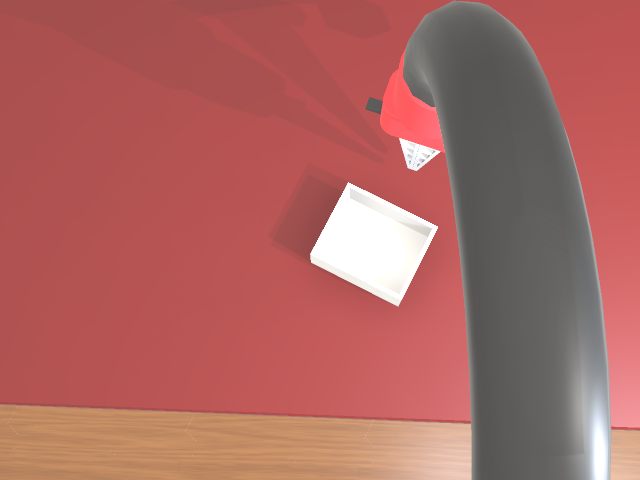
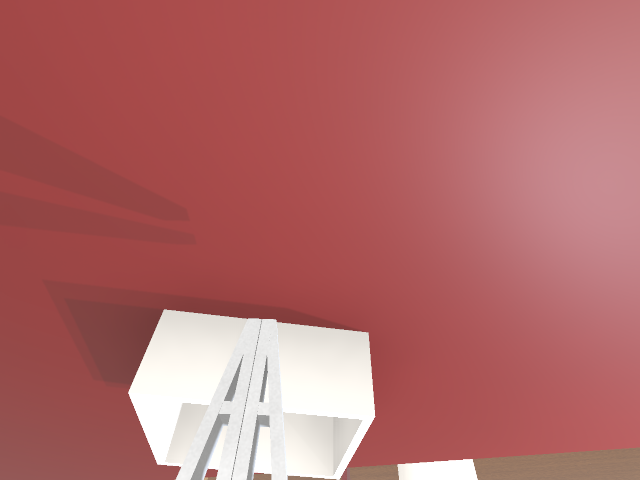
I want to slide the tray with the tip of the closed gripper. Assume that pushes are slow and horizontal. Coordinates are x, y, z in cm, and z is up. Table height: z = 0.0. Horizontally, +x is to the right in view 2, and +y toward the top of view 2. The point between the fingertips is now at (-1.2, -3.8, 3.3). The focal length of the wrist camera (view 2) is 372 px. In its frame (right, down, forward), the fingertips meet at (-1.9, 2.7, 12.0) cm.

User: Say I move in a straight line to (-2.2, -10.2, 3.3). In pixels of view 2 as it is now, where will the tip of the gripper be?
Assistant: (254, 410)

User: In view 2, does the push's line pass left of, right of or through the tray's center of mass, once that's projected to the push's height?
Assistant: Through it

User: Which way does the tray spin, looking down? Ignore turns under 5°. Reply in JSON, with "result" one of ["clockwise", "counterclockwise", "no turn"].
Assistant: {"result": "no turn"}
